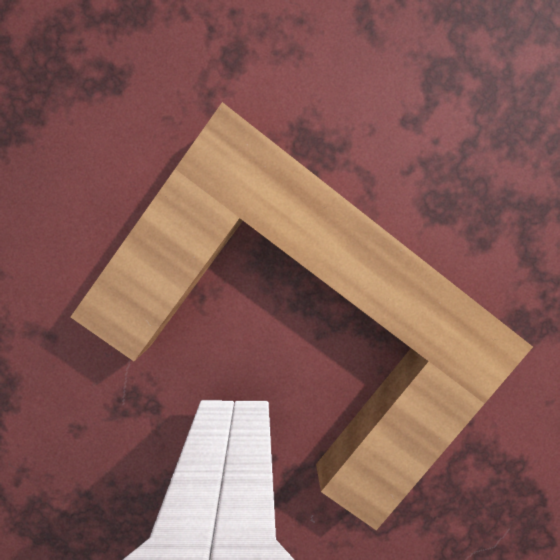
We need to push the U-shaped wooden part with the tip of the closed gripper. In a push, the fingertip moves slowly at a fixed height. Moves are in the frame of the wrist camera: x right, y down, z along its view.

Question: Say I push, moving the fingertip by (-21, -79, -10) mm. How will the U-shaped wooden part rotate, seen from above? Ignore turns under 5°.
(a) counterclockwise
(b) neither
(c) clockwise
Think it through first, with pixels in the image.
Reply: The push goes from (234, 425) to (144, 121).
In the image, it goes mostly up.
The center of mass is at (319, 305).
The push's line passes left of the center of mass.
Pushing up, left of the center of mass, turns it clockwise.
Answer: c
